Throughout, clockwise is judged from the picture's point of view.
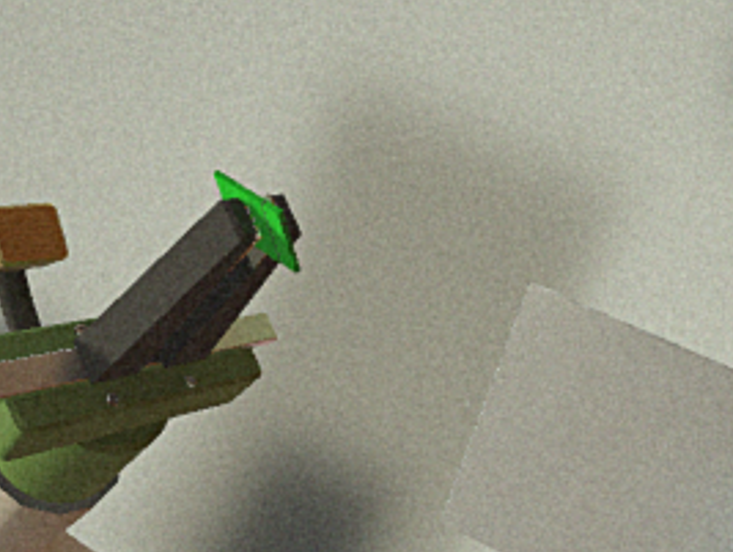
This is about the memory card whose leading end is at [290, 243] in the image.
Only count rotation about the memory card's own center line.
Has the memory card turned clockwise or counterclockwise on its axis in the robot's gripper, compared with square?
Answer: Counterclockwise
